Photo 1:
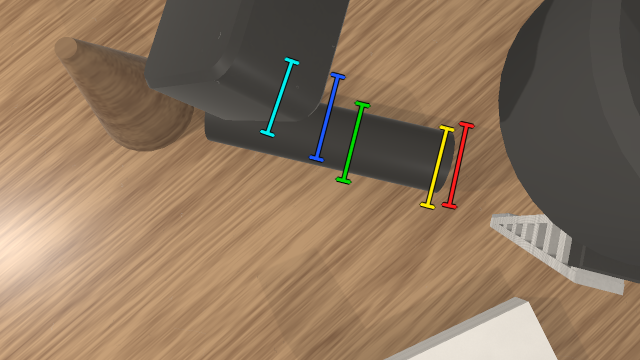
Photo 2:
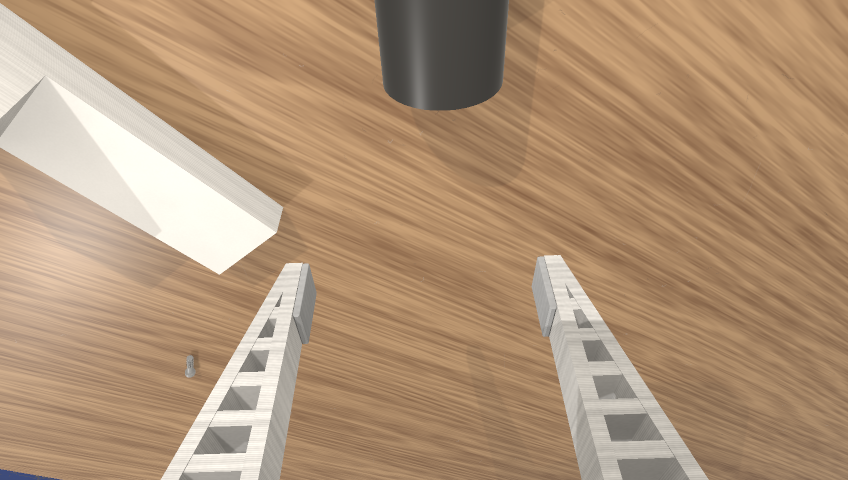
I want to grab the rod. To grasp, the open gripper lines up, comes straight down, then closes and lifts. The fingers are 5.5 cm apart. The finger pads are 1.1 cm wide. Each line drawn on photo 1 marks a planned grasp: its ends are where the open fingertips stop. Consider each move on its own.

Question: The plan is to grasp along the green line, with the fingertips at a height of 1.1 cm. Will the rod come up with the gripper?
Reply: Yes.

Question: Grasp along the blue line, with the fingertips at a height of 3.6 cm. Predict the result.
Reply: It slips out of the fingers as they lift.

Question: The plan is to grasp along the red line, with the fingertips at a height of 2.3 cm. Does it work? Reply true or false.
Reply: false
